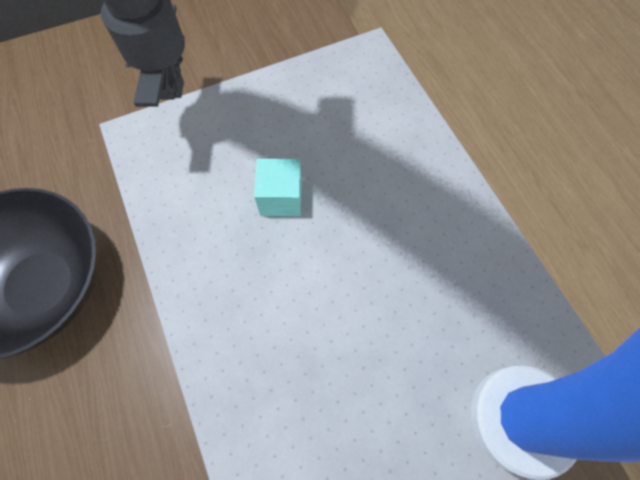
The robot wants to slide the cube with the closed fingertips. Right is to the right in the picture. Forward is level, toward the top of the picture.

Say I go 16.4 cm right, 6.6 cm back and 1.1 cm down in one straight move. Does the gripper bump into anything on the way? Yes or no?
No
